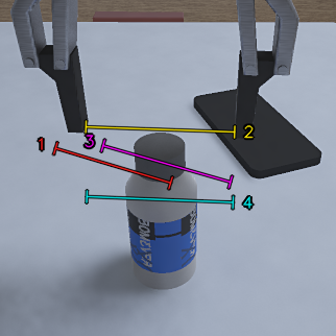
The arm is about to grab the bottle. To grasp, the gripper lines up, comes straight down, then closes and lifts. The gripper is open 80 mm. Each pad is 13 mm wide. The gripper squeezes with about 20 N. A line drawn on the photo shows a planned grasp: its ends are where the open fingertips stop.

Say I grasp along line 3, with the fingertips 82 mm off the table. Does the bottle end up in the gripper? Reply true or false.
true
